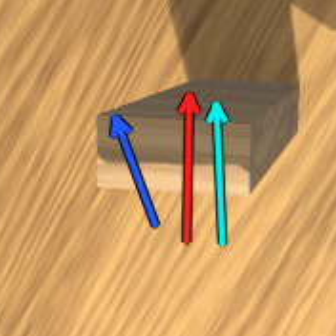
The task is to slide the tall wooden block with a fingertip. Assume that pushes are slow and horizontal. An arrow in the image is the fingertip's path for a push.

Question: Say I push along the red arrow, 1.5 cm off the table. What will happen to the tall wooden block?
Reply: It slides, and turns clockwise by about 45° (seen from above).

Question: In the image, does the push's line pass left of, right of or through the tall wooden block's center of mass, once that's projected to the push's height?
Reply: Left of it

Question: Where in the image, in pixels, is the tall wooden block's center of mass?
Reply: [219, 125]

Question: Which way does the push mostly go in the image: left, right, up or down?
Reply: up

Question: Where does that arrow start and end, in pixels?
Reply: From [186, 240] to [189, 95]
